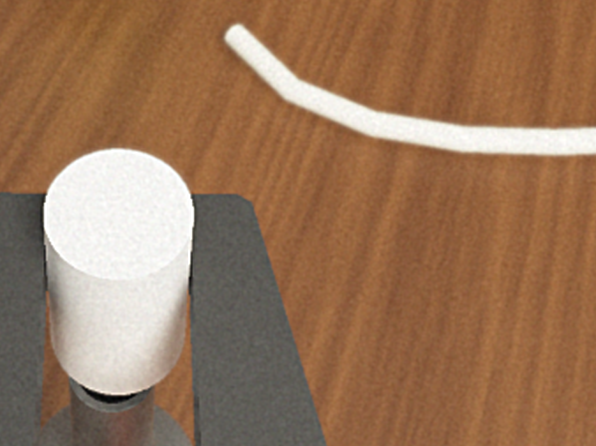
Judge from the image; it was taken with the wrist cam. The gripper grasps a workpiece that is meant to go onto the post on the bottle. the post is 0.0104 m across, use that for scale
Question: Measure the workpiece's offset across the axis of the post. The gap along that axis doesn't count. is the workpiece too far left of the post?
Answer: no

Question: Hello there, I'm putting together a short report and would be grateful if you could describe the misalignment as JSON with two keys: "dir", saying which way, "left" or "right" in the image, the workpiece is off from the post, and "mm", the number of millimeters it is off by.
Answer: {"dir": "right", "mm": 0.6}
